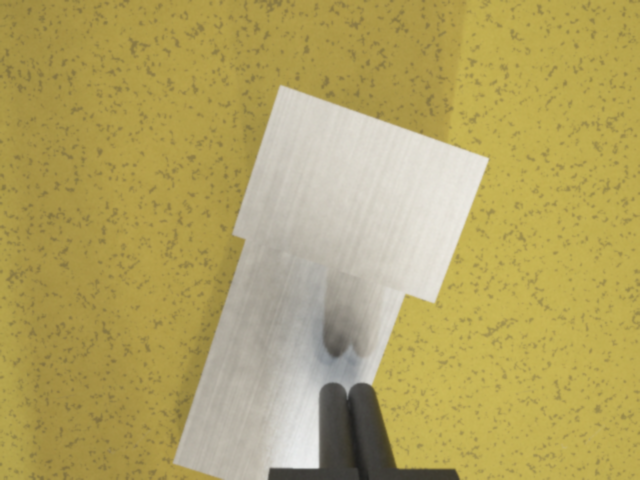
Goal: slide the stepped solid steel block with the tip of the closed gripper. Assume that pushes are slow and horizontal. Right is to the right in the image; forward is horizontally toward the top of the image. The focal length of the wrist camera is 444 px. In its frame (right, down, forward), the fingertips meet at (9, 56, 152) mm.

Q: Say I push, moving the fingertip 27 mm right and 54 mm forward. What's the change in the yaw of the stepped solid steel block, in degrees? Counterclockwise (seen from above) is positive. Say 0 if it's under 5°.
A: 21

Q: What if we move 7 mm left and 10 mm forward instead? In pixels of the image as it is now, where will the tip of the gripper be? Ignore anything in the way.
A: (326, 376)

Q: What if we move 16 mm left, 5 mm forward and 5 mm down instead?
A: (301, 383)

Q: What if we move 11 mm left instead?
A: (315, 403)
